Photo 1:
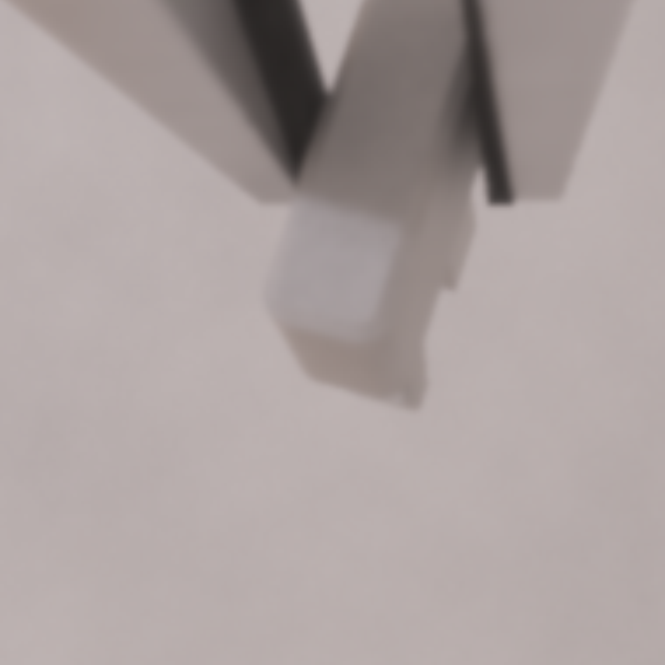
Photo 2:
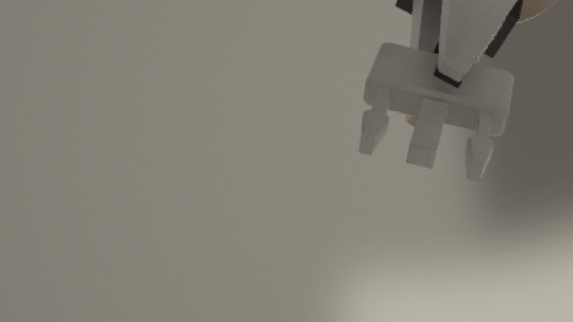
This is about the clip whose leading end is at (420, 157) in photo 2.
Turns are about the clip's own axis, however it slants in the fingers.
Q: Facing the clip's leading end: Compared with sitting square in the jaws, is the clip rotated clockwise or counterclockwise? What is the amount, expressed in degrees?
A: 16° counterclockwise
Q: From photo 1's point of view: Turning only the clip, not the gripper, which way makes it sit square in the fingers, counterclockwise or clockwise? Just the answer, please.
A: counterclockwise
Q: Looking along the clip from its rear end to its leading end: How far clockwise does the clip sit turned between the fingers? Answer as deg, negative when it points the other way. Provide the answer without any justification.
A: 16
